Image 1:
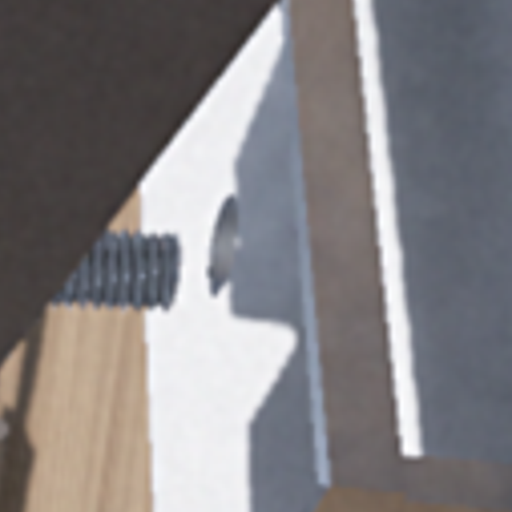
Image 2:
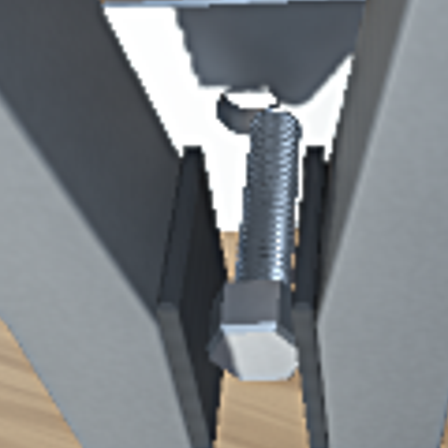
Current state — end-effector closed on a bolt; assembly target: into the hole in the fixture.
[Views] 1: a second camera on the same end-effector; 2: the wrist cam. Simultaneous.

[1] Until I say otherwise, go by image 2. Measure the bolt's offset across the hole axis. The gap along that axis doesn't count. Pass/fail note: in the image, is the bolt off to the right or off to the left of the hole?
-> Off to the right

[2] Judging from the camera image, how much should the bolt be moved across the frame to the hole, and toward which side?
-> 3 mm toward the left

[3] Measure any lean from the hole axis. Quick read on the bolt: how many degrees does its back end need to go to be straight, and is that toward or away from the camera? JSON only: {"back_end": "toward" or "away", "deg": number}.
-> {"back_end": "toward", "deg": 4}

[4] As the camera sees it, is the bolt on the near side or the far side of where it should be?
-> the near side

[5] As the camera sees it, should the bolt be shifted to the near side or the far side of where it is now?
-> the far side

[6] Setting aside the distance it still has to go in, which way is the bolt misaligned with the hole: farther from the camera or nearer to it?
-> Nearer
